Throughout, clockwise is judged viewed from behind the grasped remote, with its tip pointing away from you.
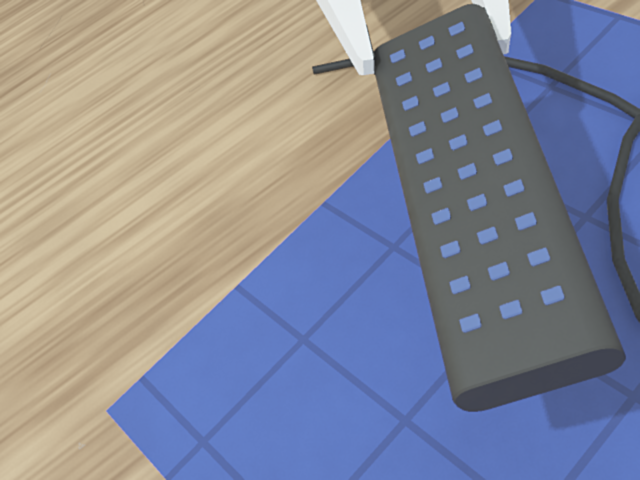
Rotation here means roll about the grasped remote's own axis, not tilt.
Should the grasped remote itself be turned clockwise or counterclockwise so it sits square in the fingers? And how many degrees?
21.4 deg counterclockwise
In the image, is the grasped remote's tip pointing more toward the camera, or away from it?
Toward
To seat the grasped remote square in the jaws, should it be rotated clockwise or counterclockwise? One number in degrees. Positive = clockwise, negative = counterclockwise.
-21.4
